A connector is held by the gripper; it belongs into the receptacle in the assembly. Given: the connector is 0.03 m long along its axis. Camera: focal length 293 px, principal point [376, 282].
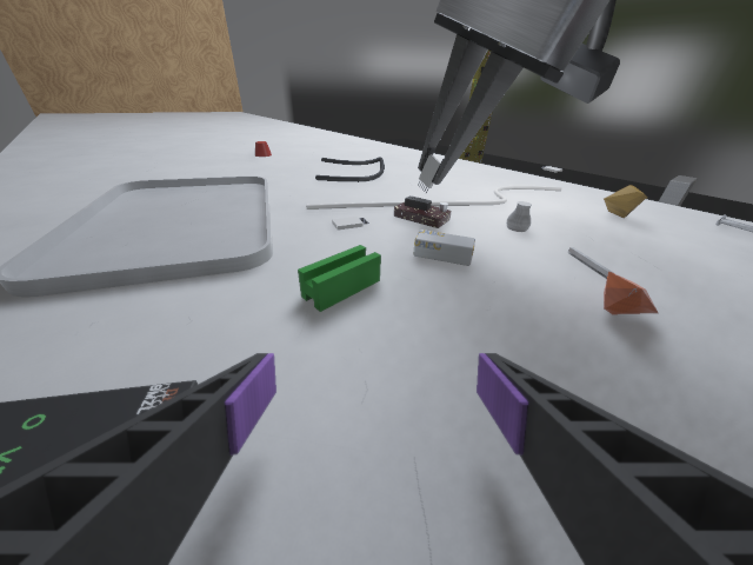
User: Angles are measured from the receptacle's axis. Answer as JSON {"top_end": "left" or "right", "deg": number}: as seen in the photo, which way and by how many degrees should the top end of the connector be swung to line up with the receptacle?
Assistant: {"top_end": "left", "deg": 19}

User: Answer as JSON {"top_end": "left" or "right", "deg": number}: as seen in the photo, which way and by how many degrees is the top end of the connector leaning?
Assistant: {"top_end": "right", "deg": 19}

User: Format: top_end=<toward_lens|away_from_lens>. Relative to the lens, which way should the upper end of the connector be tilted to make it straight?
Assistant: top_end=away_from_lens

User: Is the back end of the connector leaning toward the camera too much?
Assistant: Yes

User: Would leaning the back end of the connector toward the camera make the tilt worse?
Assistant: Yes

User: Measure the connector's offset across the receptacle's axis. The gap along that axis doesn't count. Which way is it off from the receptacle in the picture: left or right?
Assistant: Right
